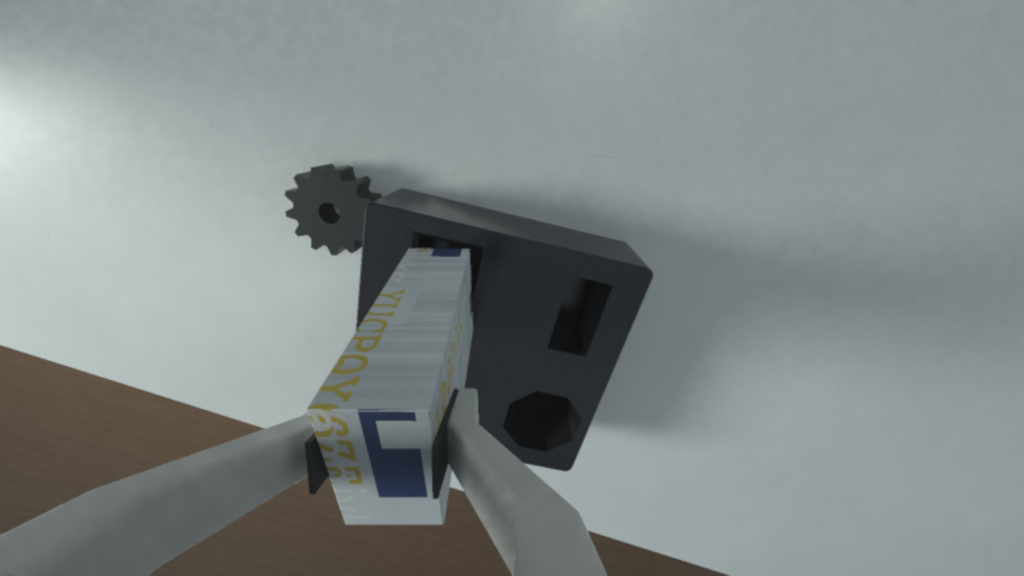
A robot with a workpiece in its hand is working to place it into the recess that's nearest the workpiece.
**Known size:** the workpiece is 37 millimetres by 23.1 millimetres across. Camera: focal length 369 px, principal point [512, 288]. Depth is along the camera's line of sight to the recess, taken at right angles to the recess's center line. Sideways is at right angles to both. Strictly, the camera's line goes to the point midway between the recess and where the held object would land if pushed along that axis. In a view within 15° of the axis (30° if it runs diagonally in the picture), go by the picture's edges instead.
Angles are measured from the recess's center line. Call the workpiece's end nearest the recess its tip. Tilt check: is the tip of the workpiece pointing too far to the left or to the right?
left
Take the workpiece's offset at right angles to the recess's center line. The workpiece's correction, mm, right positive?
-1.6 mm
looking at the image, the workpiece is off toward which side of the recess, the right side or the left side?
the right side
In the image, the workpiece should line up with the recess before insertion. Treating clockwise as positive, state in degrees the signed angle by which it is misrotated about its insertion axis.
-12°
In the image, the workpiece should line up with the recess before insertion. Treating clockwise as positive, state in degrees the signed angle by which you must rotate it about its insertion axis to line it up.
+12°
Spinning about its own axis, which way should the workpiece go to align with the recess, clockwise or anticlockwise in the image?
It should go clockwise.
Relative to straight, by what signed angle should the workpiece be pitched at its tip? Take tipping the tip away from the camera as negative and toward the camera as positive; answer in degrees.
-3°
